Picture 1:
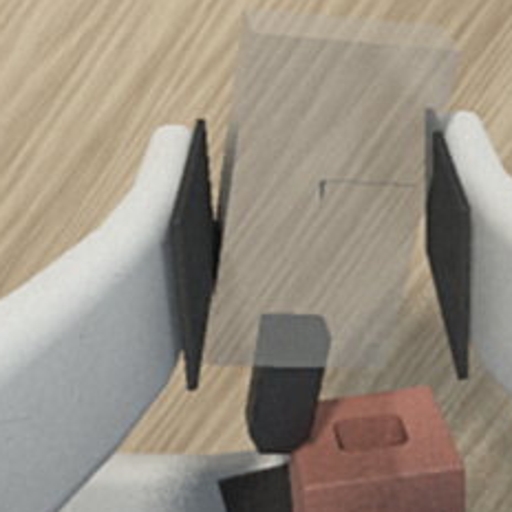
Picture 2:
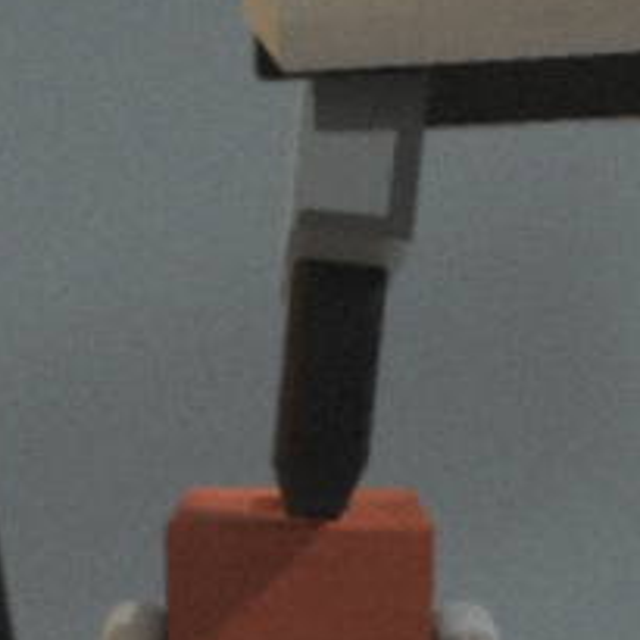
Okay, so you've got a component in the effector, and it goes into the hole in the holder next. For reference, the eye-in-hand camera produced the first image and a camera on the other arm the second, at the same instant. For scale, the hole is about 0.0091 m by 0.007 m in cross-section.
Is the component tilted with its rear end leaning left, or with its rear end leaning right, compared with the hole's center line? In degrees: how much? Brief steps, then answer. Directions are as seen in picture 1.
Tip at (273, 445)
50 mm back along its center line: (342, 83)
If it were straight, that would be at (240, 67)
The difference has a component of 100.4 px right
At about 9.46 px/mm, that's 100.4 / 9.46 = 10.6 mm
Its rear end leans asin(10.6 / 50) = 12° that way, so its tip points left
So: 12 deg right

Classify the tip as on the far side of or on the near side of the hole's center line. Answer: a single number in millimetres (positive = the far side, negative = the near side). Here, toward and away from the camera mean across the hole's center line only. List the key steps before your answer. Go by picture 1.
Picture 1: tip at (273, 445), hole at (370, 432)
Picture 2: tip at (313, 517), hole at (299, 503)
Let g be the gap along the axis, d the offset away from picture 1's camera, and s the offset to the right in picture 1
s ≈ -12.4 mm
In picture 1 it looks -1.3 mm out along the axis: 0.8 g + 0.6 d + 0.03 s = -1.3
In picture 2 it looks 0.9 mm across the axis (right is positive): -0.99 d + 0.12 s = 0.9
Solving: g = 0.6 mm, d = -2.4 mm
So: -2.4

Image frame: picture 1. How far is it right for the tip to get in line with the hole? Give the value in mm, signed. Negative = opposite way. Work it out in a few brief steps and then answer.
Tip at (273, 445), hole at (370, 432)
Gap along the axis ≈ 0.7 mm
Pushed straight in, it lands at (274, 450)
Its miss has a component of 97.5 px left
Scale that way ≈ 7.84 px/mm
Offset = 97.5 / 7.84 = 12.4 mm
So: +12.4

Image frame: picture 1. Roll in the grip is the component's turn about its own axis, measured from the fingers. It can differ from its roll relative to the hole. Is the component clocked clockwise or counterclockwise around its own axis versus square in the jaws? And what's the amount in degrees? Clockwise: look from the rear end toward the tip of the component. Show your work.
Across its tip, its midline runs from (256, 445) to (291, 445)
Square in the fingers, that would run from (255, 443) to (291, 447)
So it's rolled about 10° counterclockwise
So: 10 deg counterclockwise

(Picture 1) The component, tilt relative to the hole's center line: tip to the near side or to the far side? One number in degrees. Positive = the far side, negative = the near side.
+4

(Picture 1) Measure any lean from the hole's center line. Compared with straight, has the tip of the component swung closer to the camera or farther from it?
farther
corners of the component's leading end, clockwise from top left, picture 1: (254, 436), (288, 436), (293, 454), (257, 454)
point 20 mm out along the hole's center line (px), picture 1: (365, 297)
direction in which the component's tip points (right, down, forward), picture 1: [-0.15, 0.86, 0.48]
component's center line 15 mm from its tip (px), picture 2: (337, 282)
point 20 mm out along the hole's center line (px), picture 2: (300, 213)
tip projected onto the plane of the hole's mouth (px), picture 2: (313, 528)
